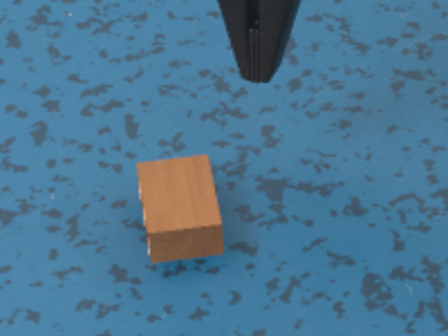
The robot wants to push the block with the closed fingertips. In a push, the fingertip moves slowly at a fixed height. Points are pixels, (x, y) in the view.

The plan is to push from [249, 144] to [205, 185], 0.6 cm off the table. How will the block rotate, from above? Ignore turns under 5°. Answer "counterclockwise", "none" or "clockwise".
counterclockwise
